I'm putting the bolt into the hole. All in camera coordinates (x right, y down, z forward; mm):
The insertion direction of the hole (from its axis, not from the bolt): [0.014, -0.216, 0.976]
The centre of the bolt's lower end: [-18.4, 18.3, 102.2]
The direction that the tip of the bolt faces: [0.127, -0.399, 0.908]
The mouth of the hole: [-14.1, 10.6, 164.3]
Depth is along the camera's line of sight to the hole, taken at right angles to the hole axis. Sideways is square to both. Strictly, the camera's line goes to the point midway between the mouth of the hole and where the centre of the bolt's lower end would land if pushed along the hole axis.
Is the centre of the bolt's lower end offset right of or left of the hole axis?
Left
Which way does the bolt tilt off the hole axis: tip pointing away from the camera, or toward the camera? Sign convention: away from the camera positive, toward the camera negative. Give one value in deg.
-13
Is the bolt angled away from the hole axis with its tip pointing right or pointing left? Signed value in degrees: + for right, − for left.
2
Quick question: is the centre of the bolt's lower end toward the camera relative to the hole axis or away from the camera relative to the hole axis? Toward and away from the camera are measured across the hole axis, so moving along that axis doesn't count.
Toward
